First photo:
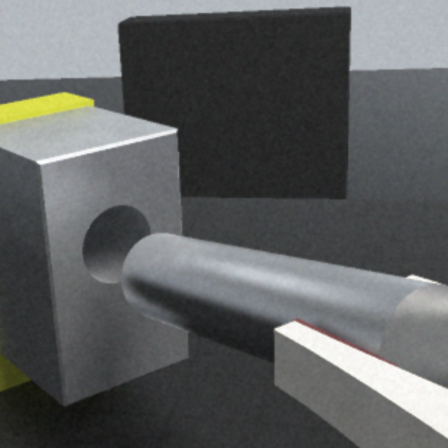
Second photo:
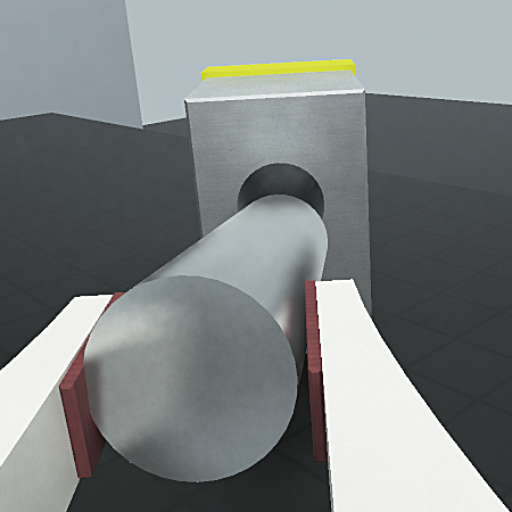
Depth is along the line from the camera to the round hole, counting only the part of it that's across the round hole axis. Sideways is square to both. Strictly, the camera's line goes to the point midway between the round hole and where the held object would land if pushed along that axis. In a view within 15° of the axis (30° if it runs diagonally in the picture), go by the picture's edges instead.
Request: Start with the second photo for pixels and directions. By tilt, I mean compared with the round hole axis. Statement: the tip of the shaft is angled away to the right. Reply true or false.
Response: true

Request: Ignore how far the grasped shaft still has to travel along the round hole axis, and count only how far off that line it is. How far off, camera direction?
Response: 4.2 mm too far from the camera.

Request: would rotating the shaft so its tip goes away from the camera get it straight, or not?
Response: no

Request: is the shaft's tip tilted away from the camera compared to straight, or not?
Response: yes
